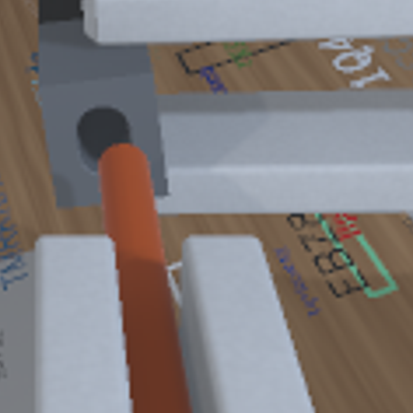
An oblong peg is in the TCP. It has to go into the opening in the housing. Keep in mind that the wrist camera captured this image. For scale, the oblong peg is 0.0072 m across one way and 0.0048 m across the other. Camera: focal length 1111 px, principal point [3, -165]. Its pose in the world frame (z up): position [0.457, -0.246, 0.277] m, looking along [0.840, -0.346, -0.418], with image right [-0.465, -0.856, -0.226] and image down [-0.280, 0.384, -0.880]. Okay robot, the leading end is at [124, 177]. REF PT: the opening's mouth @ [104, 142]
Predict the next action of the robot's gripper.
Shift the oblong peg 1.6 mm left and 1.1 mm toward the camera. Then guide it straight in.

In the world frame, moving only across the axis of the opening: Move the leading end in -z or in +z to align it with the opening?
+z

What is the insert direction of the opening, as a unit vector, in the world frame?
[0.87, -0.46, -0.19]

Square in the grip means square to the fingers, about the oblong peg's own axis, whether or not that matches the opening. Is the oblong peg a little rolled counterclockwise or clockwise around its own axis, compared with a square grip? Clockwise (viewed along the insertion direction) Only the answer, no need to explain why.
Counterclockwise

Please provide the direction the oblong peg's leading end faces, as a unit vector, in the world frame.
[0.87, -0.46, -0.19]
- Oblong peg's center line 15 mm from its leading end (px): [138, 276]
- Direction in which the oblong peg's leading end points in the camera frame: [0.03, -0.25, 0.97]
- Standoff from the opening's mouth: 4.8 mm
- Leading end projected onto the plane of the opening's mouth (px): [121, 150]
